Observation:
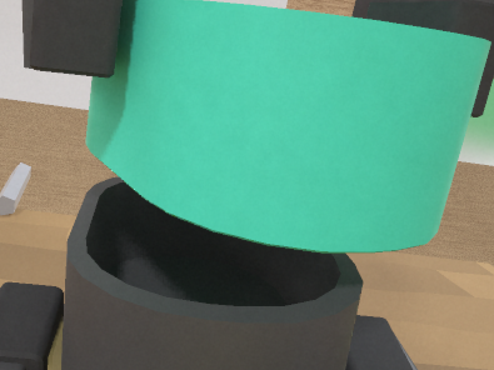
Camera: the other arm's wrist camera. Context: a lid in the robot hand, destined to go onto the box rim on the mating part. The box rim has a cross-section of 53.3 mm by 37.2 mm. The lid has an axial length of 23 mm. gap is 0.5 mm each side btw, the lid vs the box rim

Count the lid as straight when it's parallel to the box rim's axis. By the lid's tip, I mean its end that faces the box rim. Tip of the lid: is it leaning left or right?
Left.
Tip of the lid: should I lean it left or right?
Right.
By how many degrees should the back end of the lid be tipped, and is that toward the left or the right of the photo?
2°, toward the left.
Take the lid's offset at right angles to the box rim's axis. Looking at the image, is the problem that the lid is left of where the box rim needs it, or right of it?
It's right of it.
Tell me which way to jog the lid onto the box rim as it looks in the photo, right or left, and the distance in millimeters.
Left, 3.9 millimeters
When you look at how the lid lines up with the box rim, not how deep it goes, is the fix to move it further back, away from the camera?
No
